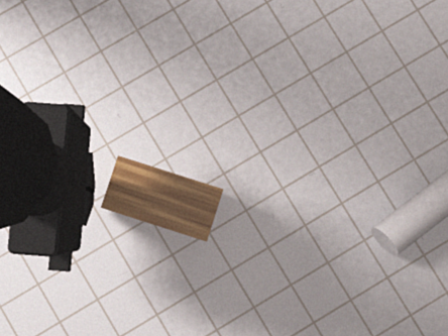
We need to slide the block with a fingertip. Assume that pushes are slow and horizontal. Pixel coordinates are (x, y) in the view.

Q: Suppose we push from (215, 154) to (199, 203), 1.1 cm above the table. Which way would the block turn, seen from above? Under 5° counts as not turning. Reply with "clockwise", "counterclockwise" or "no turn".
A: clockwise
